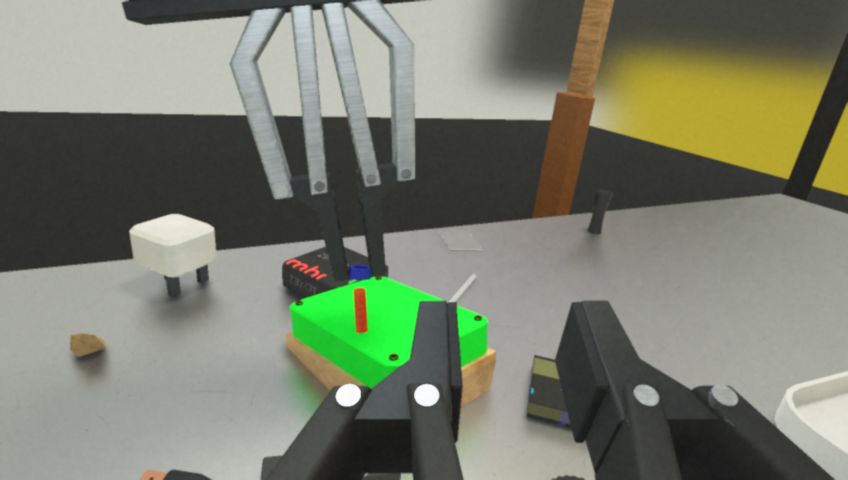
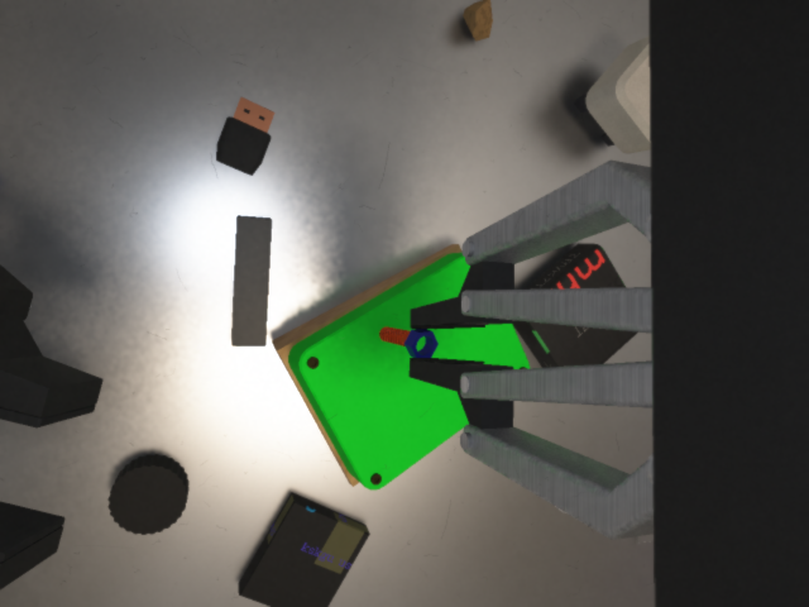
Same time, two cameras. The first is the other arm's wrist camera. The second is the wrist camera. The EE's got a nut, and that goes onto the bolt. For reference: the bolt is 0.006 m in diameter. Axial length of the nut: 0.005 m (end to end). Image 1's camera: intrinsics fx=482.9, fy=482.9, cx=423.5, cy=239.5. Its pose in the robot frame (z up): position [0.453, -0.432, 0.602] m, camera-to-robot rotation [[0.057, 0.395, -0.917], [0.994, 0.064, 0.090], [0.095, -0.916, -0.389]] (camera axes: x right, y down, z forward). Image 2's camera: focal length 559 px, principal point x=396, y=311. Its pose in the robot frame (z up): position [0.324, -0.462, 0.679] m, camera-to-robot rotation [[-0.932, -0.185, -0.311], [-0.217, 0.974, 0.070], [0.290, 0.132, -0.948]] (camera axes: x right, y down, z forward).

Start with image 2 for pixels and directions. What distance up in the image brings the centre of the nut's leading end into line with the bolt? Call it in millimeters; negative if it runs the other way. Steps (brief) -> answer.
Leading end at x=417, y=341, bolt at x=409, y=339
Gap along the axis ≈ 5.9 mm
Pushed straight on, it lands at x=409, y=340
Its miss has a component of 0.9 px down in the image
Scale that way ≈ 2.79 px/mm
Offset = 0.9 / 2.79 = 0.3 mm
Answer: 0.3
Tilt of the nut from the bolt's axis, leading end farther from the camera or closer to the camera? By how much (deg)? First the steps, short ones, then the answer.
If it were straight, the nut would be seen about 28° from end-on
It's seen about 35° from end-on
Its rear end leans 35 - 28 = 7° farther from the camera, so its leading end points closer to the camera
Answer: 7° closer
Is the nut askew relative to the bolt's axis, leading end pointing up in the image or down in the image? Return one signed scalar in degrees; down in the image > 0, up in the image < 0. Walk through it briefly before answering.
Leading end at x=417, y=341
10 mm back along its center line: x=432, y=349
If it were straight, that would be at x=431, y=344
The difference has a component of 3.9 px down in the image
At about 3.0 px/mm, that's 3.9 / 3.0 = 1.3 mm
Its rear end leans asin(1.3 / 10) = 7° that way, so its leading end points up in the image
Answer: -7
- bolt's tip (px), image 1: x=359, y=289
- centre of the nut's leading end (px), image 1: x=359, y=277
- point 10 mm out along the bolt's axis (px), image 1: x=358, y=269
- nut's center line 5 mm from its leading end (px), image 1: x=360, y=267
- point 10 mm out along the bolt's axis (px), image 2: x=422, y=342
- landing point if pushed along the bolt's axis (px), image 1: x=360, y=289
